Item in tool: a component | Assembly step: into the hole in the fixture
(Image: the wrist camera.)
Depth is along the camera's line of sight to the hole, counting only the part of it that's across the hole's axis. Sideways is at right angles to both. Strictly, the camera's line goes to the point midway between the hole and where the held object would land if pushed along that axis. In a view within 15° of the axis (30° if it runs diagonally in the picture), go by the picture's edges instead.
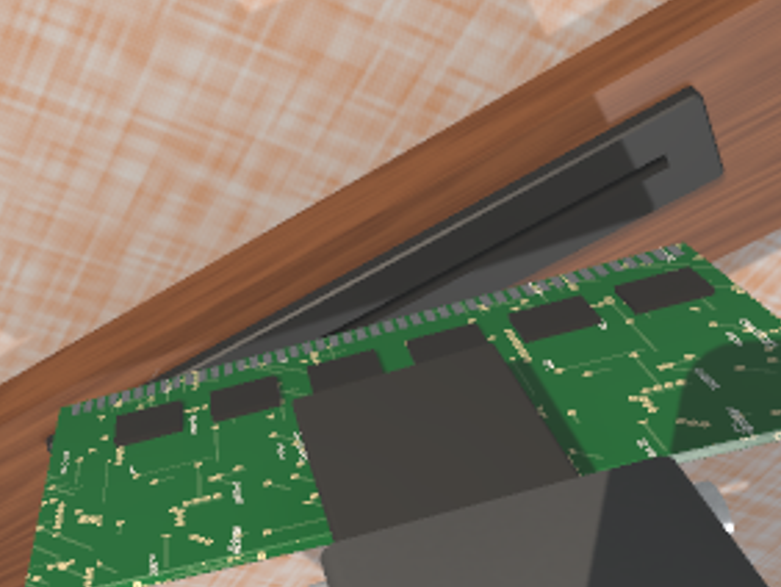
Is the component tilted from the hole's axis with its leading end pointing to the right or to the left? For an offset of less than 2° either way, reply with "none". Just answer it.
none

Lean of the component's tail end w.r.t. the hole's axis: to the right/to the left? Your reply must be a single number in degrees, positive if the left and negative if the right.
1

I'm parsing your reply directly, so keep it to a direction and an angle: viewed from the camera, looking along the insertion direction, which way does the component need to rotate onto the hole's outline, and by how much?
counterclockwise 16°

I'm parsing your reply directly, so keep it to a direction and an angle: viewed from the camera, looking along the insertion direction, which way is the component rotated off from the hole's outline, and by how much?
clockwise 16°

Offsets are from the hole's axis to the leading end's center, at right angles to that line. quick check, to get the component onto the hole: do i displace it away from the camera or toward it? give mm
away from the camera, 1.8 mm

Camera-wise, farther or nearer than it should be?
Nearer

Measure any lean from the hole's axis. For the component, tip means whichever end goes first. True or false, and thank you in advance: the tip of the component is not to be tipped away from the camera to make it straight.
True

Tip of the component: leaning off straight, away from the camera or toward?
Away
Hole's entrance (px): (361, 322)
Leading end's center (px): (357, 333)
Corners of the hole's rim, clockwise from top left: (107, 450), (654, 159), (659, 172), (116, 458)
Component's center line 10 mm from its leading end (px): (368, 362)
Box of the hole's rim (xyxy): [107, 159, 659, 458]
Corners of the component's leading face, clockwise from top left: (74, 403), (666, 246), (667, 256), (77, 412)
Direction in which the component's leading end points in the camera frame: [0.04, -0.46, 0.89]
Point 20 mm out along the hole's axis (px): (399, 412)
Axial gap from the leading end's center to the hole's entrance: 3.9 mm
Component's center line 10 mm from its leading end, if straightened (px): (375, 377)
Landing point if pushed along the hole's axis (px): (350, 317)
